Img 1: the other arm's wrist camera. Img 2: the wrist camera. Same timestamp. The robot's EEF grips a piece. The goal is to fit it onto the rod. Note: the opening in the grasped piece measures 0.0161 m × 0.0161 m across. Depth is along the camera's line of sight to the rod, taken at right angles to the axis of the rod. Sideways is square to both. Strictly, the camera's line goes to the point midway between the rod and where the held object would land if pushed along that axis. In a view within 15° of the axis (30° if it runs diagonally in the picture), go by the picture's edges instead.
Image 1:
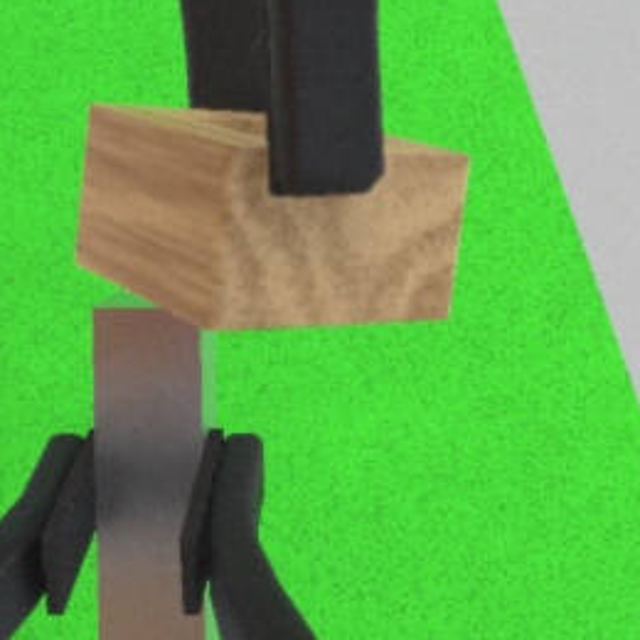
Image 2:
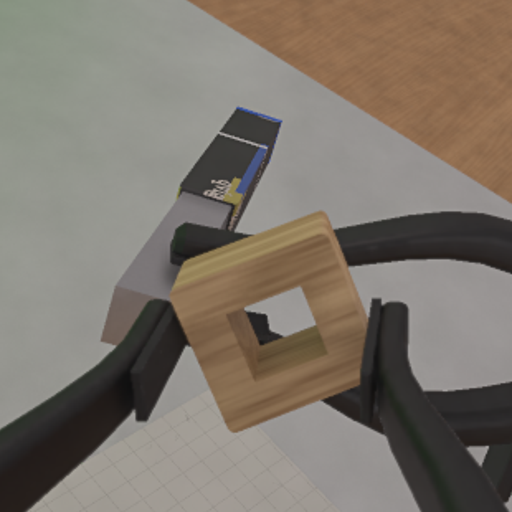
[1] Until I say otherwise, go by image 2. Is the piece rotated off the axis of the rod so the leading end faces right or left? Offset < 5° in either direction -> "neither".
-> neither

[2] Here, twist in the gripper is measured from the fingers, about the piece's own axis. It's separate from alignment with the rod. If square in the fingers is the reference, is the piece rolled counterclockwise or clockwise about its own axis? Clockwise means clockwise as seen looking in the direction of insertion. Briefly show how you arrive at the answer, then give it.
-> Across its leading end, its midline runs from [209, 329] to [351, 275]
Square in the fingers, that would run from [203, 305] to [355, 299]
So it's rolled about 20° counterclockwise
Answer: Counterclockwise

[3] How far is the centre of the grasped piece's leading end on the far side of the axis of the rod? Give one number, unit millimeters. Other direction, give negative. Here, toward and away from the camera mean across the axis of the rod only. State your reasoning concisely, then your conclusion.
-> Image 2: leading end at [280, 302], rod at [139, 322]
Image 1: leading end at [258, 290], rod at [155, 300]
Let g be the gap along the axis, d the offset away from image 2's camera, and s the offset to the right in image 2
s ≈ 27.1 mm
In image 2 it looks -18.1 mm out along the axis: 0.51 g + 0.86 d - 0.1 s = -18.1
In image 1 it looks 0.8 mm out along the axis: 0.99 g + 0.04 d - 0.13 s = 0.8
Solving: g = 5.2 mm, d = -21.0 mm
Answer: -21.0

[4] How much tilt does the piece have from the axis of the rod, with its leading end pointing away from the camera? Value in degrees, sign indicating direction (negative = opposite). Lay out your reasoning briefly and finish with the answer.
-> Leading end at [280, 302]
10 mm back along its center line: [279, 317]
If it were straight, that would be at [274, 322]
The difference has a component of 5.8 px toward the camera
At about 4.22 px/mm, that's 5.8 / 4.22 = 1.4 mm
Its rear end leans asin(1.4 / 10) = 8° that way, so its leading end points away from the camera
Answer: 8
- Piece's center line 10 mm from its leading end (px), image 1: [268, 209]
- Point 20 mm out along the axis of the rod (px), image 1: [152, 159]
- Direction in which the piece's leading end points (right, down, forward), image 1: [-0.12, 0.98, 0.14]
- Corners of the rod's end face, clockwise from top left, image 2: [115, 285], [179, 303], [163, 358], [100, 341]
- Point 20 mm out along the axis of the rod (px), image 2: [113, 365]
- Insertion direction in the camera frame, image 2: [-0.05, -0.29, 0.96]
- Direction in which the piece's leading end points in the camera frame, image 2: [-0.15, -0.18, 0.97]
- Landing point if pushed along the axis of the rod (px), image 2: [283, 292]
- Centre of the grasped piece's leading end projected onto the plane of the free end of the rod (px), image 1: [259, 333]
